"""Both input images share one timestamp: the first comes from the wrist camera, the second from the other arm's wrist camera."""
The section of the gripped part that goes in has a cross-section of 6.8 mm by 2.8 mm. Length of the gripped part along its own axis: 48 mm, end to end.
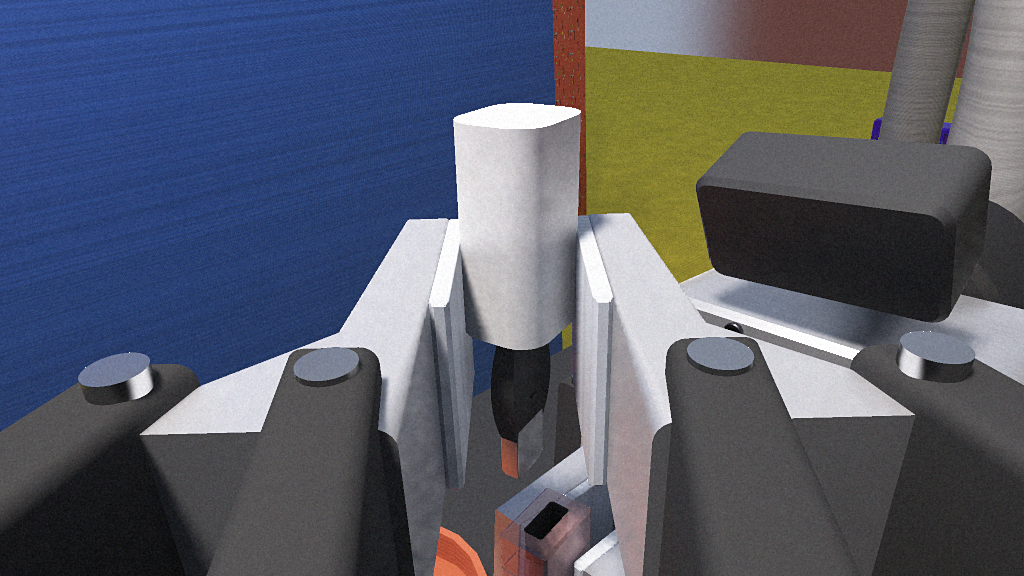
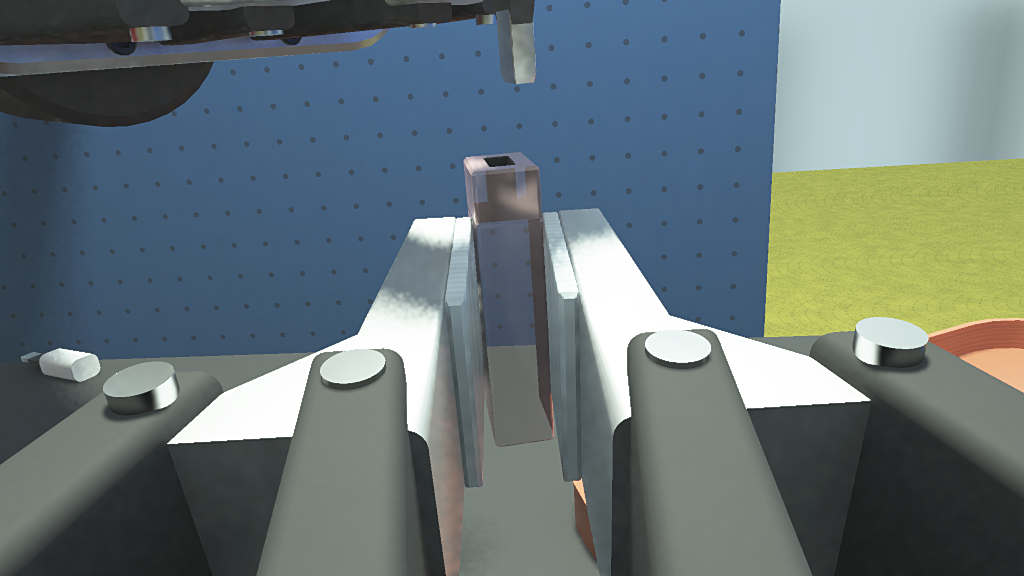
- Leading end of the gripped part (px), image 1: [522, 464]
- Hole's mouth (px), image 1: [546, 519]
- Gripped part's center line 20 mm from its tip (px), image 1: [521, 340]
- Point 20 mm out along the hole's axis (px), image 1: [545, 405]
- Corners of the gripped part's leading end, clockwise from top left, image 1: [525, 450], [539, 456], [519, 479], [504, 473]
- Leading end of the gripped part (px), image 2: [518, 82]
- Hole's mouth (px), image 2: [499, 161]
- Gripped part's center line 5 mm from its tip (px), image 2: [515, 38]
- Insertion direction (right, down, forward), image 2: [0.07, 0.94, 0.35]
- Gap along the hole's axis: 9.2 mm
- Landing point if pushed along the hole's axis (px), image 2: [523, 157]
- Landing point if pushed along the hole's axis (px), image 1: [524, 514]
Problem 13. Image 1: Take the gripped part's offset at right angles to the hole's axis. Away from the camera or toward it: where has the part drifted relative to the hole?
Away from it
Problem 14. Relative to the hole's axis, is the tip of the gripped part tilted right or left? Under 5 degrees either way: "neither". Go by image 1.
neither
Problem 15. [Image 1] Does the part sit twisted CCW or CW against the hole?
It sits twisted 5.7° CCW.
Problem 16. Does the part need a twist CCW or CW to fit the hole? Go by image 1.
It needs a 5.7° twist CW.
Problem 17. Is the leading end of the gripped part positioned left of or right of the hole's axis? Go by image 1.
Left
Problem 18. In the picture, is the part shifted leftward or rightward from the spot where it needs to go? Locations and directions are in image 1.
It's shifted leftward.
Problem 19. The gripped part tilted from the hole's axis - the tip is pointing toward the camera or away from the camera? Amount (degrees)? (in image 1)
0.1 degrees toward
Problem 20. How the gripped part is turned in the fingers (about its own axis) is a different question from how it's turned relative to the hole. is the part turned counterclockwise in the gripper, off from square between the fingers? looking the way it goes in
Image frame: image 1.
no
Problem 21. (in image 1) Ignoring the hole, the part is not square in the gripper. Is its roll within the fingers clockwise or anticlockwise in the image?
Clockwise
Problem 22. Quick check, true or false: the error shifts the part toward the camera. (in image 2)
False
